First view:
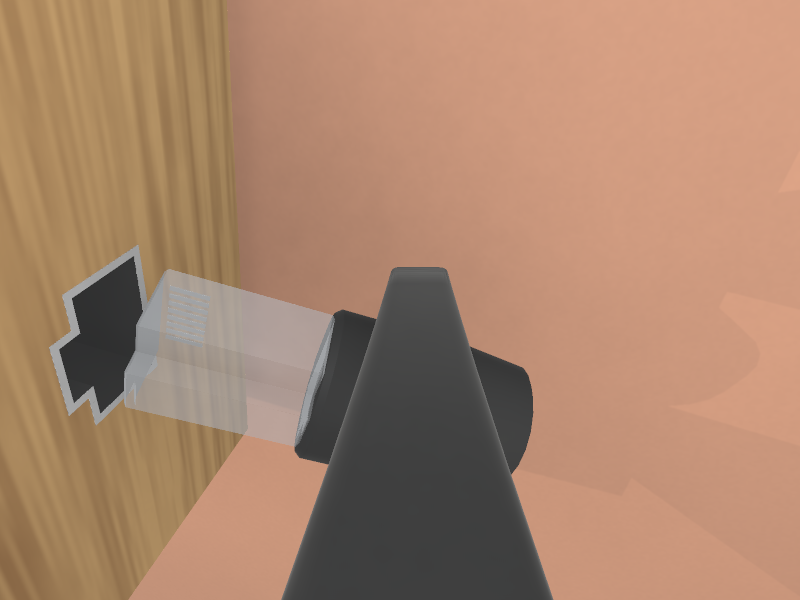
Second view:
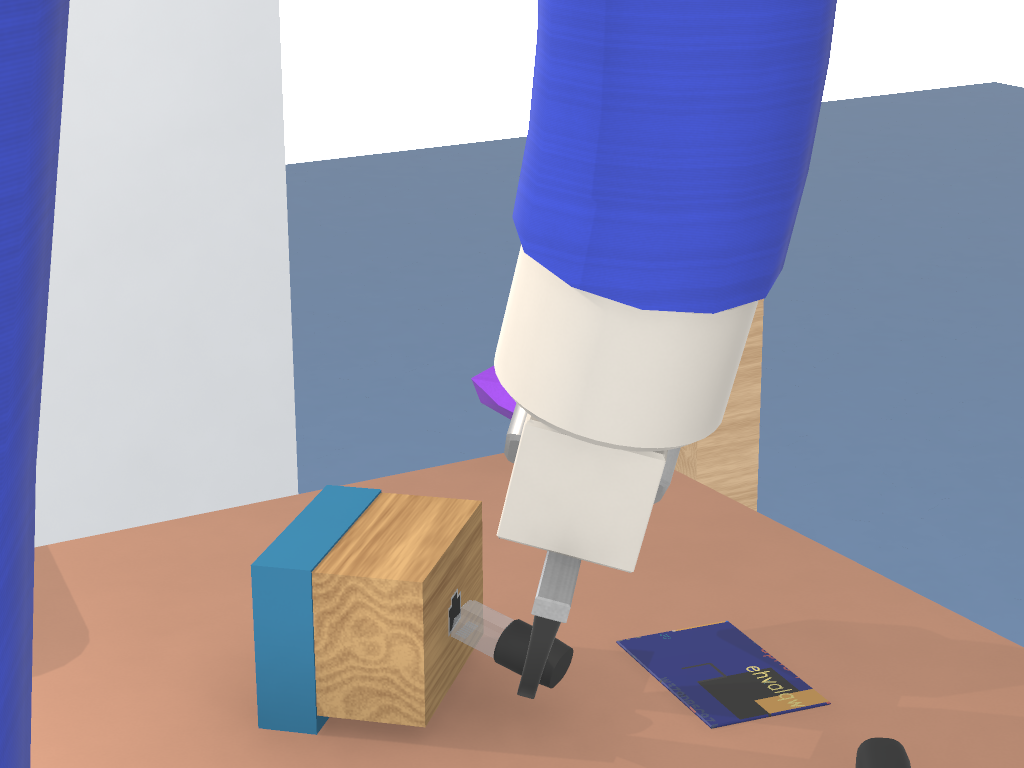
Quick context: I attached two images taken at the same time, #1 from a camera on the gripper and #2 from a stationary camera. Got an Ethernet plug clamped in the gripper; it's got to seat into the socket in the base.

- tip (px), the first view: [148, 338]
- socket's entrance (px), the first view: [116, 335]
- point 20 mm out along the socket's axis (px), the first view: [333, 397]
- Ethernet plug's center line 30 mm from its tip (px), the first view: [463, 419]
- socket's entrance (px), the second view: [454, 613]
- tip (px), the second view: [462, 617]
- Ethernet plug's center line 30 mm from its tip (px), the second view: [550, 662]
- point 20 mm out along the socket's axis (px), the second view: [520, 619]
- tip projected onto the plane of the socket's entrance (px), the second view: [454, 617]
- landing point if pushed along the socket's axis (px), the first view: [124, 332]
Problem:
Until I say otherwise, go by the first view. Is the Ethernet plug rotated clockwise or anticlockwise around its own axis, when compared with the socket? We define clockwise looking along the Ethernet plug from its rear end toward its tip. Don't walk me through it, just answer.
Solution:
anticlockwise
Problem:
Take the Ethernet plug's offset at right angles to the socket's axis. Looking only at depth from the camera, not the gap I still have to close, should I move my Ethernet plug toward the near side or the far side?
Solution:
Toward the near side.
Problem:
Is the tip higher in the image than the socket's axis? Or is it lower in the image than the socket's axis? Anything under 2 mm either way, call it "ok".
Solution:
ok
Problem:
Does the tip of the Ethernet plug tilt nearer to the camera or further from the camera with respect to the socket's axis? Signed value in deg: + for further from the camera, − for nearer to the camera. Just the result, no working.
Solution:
-20.8
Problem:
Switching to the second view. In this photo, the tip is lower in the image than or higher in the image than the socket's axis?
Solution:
lower
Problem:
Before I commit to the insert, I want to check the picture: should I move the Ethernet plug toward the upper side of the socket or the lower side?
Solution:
Move it toward the upper side in the picture.
